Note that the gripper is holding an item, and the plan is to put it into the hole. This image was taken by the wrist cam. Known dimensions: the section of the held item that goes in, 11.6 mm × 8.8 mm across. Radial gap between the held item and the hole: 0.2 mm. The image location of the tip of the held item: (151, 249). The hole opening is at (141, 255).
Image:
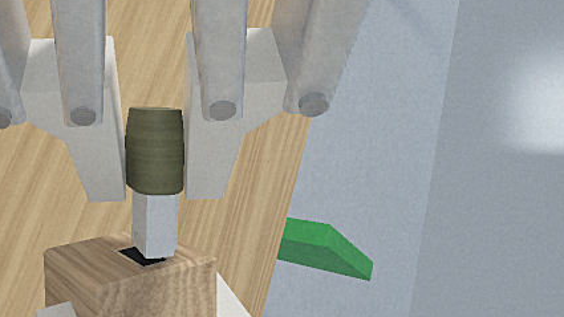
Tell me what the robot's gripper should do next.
Turn the item 16° anticlockwise, as seen from its back end. Shift the item 2 mm to the left and 3 mm further from the camera. Then slide it straight in.
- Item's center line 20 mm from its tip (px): (153, 166)
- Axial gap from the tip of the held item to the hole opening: 3 mm
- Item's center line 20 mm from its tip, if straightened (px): (150, 166)
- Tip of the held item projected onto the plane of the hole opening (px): (151, 261)
